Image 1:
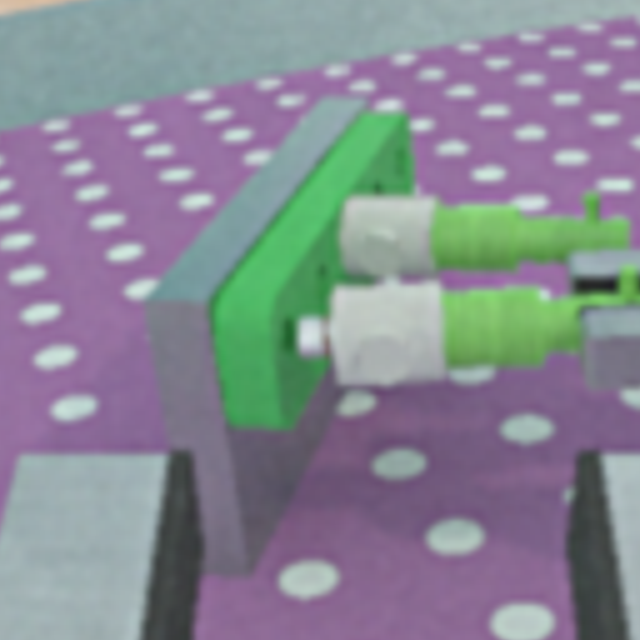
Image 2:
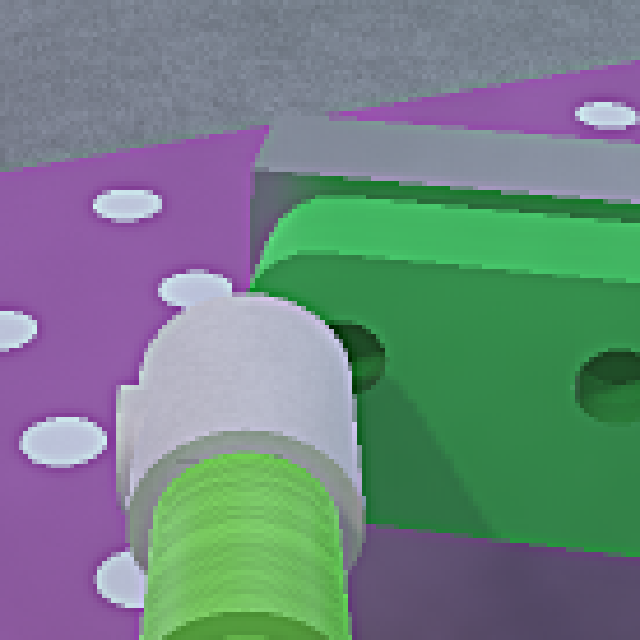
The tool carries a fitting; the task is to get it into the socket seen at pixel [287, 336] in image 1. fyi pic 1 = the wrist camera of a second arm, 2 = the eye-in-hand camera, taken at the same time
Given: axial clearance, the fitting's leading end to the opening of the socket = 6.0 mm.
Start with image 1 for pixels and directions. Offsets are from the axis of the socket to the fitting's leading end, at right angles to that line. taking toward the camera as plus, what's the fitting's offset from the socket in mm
+9.6 mm
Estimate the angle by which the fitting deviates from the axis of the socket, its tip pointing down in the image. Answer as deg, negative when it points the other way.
5.0
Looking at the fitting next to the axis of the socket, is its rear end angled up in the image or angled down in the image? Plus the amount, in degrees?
up, 5.0°
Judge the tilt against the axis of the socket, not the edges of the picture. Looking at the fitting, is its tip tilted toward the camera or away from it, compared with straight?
toward
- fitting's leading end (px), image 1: (301, 338)
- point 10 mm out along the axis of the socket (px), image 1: (333, 338)
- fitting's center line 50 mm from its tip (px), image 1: (551, 326)
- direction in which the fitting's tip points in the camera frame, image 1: [-1.00, 0.05, 0.06]
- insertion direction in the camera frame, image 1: [-0.97, -0.04, 0.24]
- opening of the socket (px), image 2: (344, 358)
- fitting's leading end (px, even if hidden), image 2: (245, 345)
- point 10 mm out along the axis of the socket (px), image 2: (327, 414)
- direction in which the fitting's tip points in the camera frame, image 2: [0.00, -0.65, 0.76]
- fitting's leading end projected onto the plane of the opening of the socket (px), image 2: (258, 313)
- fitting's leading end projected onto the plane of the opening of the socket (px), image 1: (272, 337)
